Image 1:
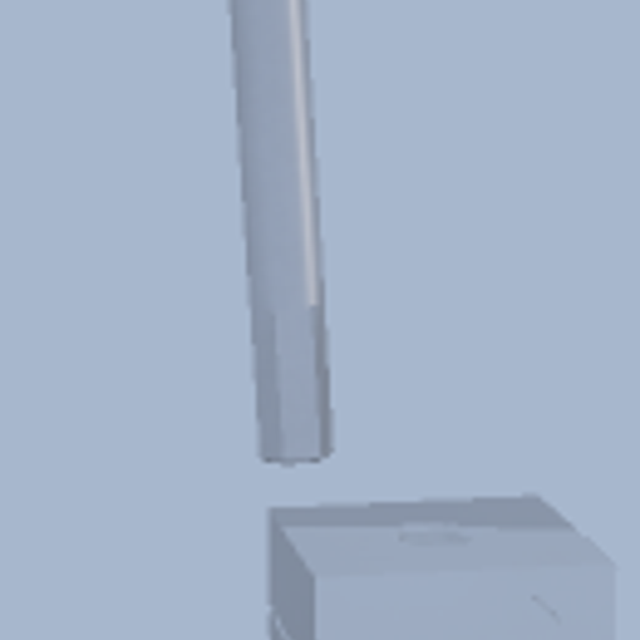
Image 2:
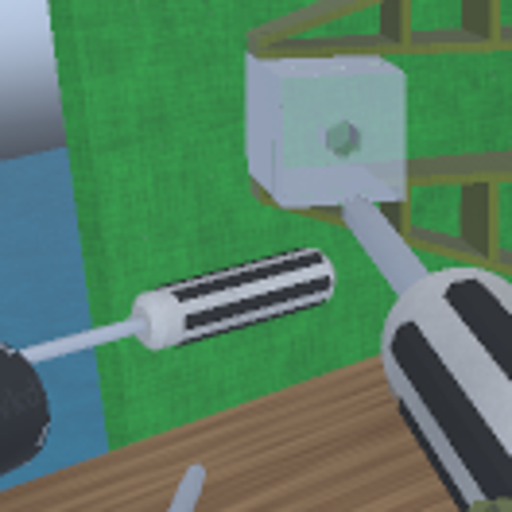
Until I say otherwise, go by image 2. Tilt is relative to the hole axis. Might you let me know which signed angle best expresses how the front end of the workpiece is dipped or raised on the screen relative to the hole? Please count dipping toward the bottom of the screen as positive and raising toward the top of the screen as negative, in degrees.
-2.4°
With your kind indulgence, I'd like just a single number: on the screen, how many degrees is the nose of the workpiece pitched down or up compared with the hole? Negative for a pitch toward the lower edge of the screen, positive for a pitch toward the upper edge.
+2.4°
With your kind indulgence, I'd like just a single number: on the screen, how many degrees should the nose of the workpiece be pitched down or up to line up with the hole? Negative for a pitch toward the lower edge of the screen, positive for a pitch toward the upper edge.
-2.4°
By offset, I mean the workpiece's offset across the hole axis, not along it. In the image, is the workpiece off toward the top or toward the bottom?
Bottom
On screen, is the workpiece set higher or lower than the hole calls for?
lower
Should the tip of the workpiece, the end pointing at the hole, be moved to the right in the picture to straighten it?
No
